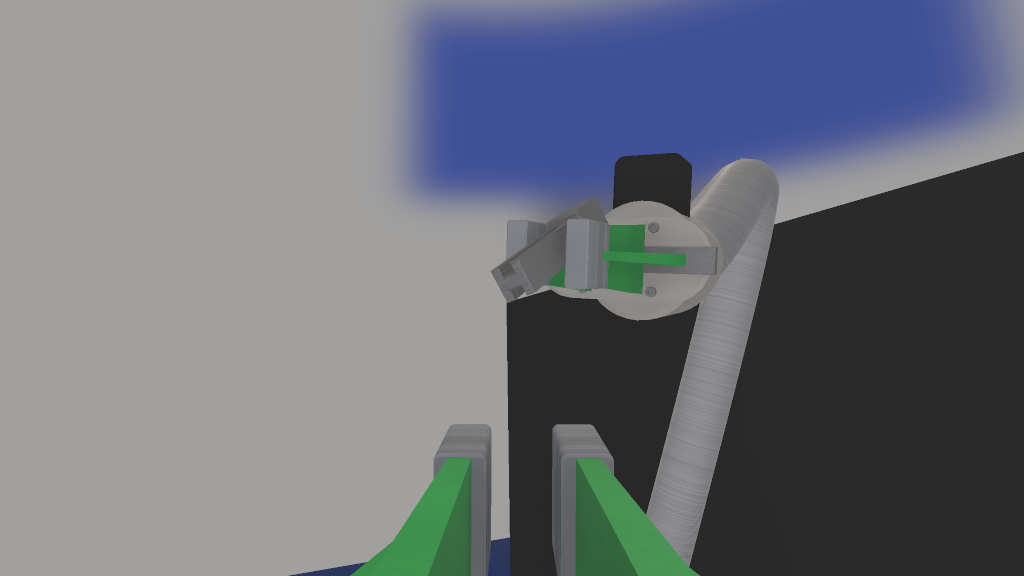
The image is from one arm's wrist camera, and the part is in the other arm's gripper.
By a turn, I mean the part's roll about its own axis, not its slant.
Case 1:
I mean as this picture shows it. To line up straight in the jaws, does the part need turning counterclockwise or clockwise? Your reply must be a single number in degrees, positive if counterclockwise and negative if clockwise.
-22
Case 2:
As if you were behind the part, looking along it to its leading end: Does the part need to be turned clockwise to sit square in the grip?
No
